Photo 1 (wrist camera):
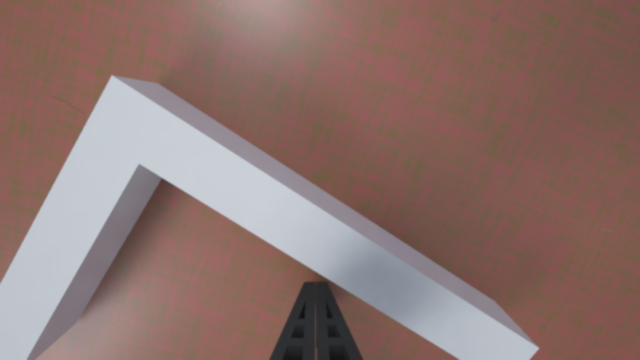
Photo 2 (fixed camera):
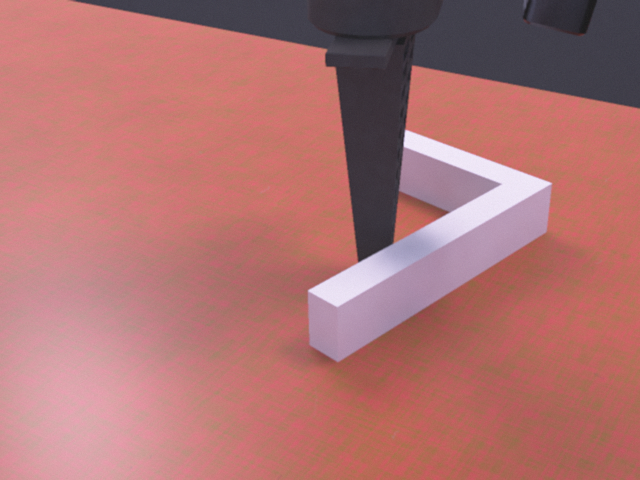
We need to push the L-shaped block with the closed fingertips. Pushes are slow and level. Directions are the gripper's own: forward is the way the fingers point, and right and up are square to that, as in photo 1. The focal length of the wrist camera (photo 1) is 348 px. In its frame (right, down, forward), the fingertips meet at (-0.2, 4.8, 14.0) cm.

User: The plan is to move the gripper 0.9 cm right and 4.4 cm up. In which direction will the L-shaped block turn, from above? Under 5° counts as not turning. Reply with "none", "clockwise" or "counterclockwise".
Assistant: counterclockwise
